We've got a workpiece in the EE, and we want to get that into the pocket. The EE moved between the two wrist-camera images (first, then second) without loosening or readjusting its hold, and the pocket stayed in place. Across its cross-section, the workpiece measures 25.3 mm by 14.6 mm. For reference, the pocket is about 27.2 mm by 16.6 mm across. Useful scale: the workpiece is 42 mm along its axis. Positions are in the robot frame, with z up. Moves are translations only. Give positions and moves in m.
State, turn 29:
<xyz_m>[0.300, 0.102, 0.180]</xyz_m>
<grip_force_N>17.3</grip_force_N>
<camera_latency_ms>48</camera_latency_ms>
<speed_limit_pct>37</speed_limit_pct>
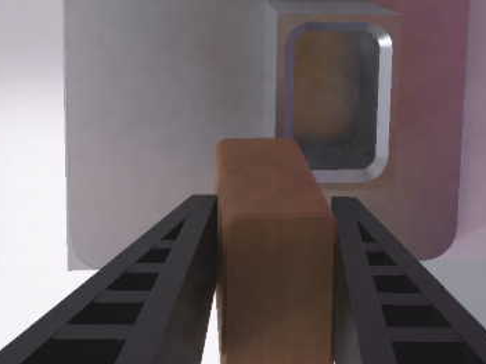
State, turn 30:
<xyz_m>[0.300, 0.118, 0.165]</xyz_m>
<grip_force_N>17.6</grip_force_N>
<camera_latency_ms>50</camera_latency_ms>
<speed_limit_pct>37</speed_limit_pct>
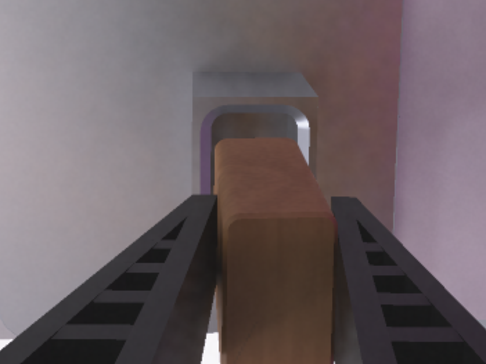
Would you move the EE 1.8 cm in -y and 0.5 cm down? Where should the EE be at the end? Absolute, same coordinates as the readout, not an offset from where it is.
[0.300, 0.100, 0.160]
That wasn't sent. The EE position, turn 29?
[0.300, 0.102, 0.180]
